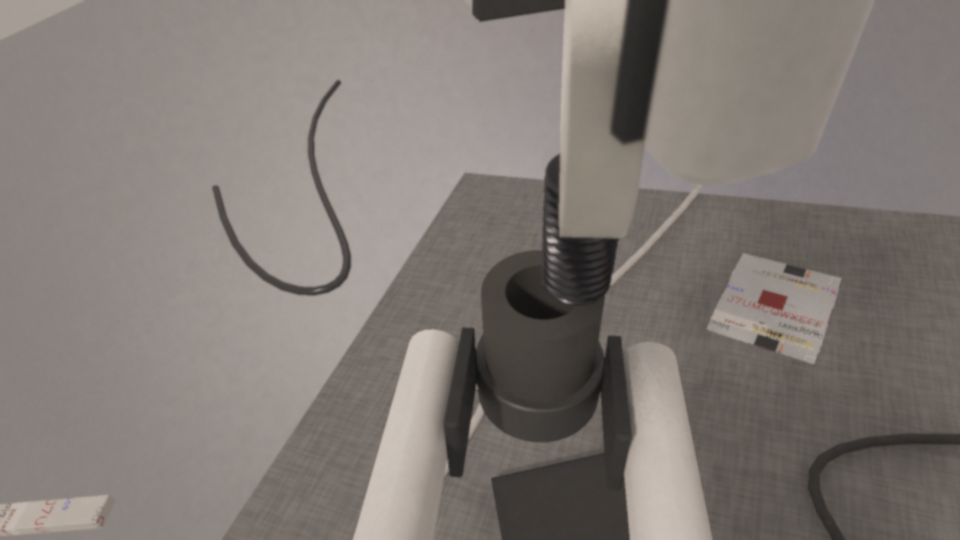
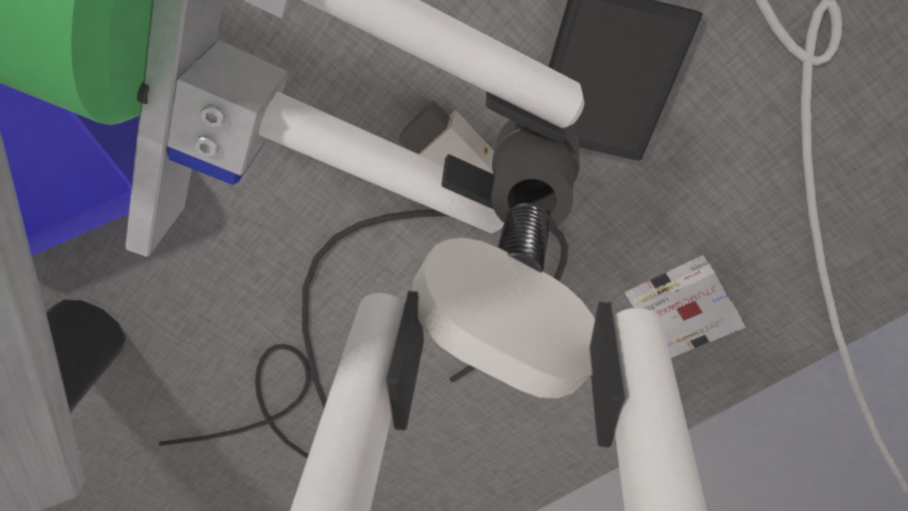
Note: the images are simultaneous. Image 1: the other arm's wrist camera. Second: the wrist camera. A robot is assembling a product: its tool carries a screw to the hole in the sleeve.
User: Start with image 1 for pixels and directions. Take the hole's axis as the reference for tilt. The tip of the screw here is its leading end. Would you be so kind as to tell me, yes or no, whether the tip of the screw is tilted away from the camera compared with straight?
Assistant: Yes
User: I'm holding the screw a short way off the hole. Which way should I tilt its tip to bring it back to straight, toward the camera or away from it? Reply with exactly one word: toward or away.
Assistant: toward
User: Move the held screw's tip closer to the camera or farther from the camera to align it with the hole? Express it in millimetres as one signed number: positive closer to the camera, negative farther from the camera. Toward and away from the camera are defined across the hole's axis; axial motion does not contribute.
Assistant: +2.0
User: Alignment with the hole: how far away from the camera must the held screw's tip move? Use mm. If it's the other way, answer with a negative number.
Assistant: -2.0
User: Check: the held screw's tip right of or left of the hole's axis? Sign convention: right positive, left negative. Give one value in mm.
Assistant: +4.6
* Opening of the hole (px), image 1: [542, 291]
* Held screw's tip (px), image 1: [576, 279]
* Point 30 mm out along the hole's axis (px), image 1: [551, 95]
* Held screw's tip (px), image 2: [527, 221]
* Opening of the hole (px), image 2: [531, 200]
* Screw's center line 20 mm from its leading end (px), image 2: [516, 276]
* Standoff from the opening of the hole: 0.8 mm
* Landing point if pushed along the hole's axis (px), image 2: [527, 219]
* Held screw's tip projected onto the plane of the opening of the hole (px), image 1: [575, 284]
